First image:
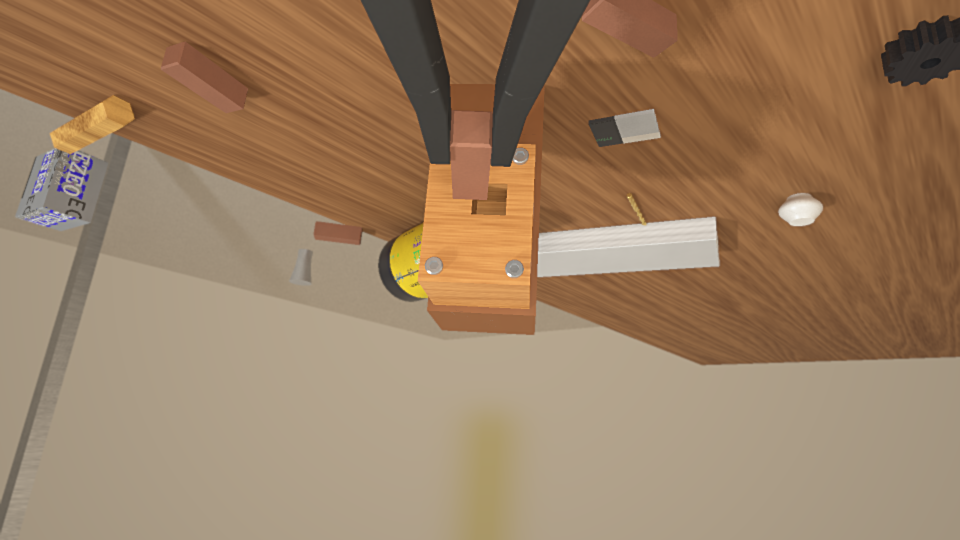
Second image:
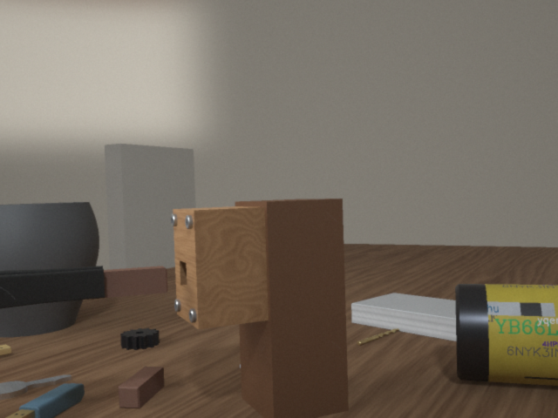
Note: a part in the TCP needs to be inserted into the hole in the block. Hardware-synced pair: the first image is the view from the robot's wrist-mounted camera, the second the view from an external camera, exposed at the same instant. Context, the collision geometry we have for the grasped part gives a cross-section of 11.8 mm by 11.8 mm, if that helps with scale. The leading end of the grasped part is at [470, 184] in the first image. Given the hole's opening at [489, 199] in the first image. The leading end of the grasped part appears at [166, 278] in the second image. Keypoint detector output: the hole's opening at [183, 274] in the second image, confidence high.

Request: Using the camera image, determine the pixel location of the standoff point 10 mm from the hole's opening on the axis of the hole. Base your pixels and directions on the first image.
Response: [487, 186]
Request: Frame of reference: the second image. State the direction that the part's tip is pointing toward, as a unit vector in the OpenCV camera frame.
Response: [0.95, -0.04, 0.31]
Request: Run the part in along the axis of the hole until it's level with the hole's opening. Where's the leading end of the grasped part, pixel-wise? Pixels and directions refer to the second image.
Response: [186, 277]
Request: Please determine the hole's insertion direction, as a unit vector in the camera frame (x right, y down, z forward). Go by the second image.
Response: [0.91, -0.05, 0.41]
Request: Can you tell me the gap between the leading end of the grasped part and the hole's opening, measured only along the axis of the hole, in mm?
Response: 9.9 mm
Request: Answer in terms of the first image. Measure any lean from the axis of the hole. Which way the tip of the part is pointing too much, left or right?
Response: It points too much to the left.
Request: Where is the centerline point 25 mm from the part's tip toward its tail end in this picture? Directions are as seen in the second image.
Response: [111, 283]
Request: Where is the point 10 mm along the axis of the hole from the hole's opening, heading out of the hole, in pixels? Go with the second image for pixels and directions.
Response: [163, 276]
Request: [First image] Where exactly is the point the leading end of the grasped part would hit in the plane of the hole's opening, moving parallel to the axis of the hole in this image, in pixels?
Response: [473, 197]
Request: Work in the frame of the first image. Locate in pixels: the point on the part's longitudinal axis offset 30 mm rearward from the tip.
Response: [471, 140]
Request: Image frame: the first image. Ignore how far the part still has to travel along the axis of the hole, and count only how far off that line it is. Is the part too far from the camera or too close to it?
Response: Too far from the camera, by 2.0 mm.
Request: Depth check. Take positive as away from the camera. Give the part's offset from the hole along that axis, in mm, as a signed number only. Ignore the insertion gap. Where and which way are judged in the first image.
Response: +2.0
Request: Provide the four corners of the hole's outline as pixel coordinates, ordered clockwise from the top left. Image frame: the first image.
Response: [473, 182], [507, 183], [505, 215], [471, 214]
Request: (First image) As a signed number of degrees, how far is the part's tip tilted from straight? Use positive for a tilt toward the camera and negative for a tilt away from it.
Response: -2°
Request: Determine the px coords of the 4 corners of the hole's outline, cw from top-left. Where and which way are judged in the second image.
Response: [179, 260], [186, 262], [187, 288], [180, 285]
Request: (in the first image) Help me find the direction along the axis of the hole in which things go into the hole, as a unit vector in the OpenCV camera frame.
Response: [0.08, 0.30, 0.95]
